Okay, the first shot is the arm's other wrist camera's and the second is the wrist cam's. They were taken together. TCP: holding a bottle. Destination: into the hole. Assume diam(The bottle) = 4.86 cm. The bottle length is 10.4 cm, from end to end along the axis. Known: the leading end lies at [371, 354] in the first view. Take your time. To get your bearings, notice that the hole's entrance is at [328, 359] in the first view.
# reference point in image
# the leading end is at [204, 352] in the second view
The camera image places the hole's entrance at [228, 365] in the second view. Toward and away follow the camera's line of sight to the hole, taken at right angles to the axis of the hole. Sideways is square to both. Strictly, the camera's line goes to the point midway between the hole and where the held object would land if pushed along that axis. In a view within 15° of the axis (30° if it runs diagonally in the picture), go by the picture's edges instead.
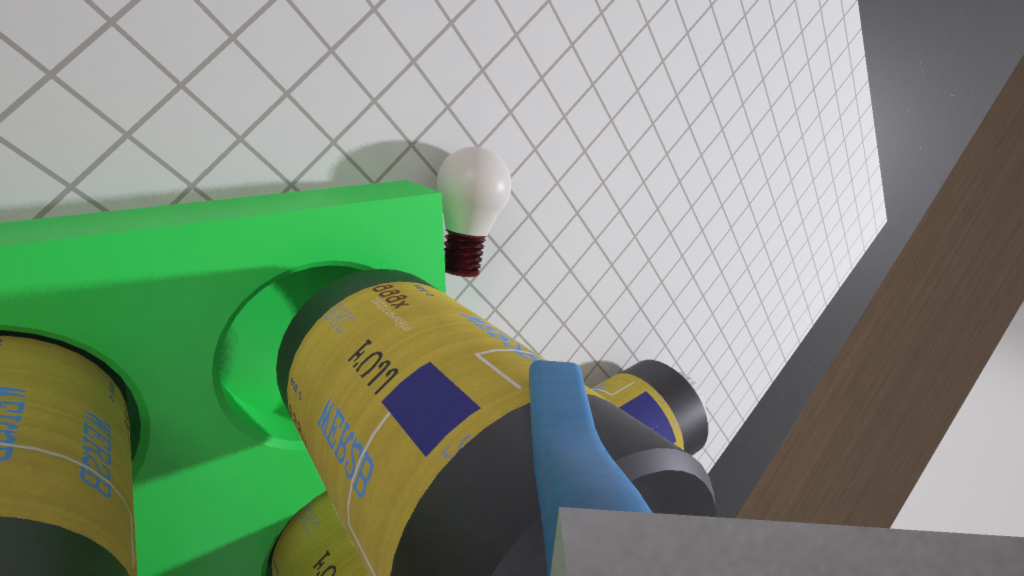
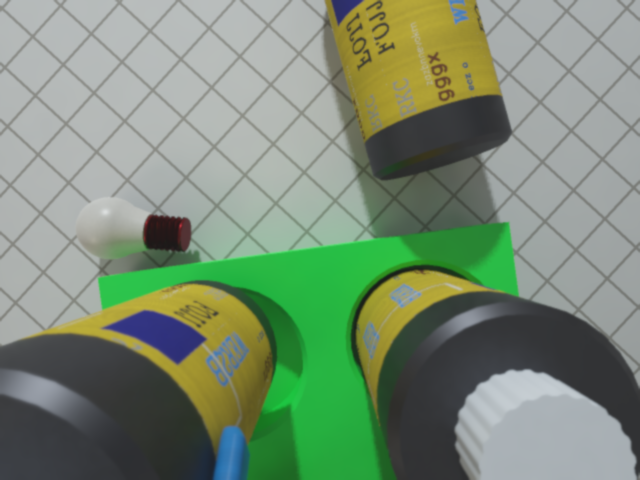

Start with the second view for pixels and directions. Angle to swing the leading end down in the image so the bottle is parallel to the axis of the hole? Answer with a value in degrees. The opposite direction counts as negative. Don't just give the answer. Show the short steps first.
Leading end at [204, 352]
50 mm back along its center line: [135, 419]
If it were straight, that would be at [139, 415]
The difference has a component of 4.1 px down in the image
At about 4.67 px/mm, that's 4.1 / 4.67 = 0.9 mm
Its tail end leans asin(0.9 / 50) = 1° that way, so its leading end points up in the image
Answer: 1

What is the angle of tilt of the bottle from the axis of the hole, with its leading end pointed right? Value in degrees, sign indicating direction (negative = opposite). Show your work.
Leading end at [204, 352]
50 mm back along its center line: [135, 419]
If it were straight, that would be at [139, 415]
The difference has a component of 3.5 px left
At about 4.66 px/mm, that's 3.5 / 4.66 = 0.8 mm
Its tail end leans asin(0.8 / 50) = 1° that way, so its leading end points right
Answer: 1

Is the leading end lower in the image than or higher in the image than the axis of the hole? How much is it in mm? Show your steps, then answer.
Leading end at [204, 352], hole at [228, 365]
Gap along the axis ≈ 11.5 mm
Pushed straight in, it lands at [213, 343]
Its miss has a component of 22.0 px up in the image
Scale that way ≈ 2.79 px/mm
Offset = 22.0 / 2.79 = 7.9 mm
Answer: 7.9 mm higher
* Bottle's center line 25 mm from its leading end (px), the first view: [409, 395]
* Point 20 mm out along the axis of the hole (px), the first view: [352, 391]
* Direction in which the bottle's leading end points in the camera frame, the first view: [-0.56, -0.30, 0.78]
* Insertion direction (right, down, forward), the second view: [0.01, -0.01, 1.00]
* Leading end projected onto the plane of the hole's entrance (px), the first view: [356, 338]
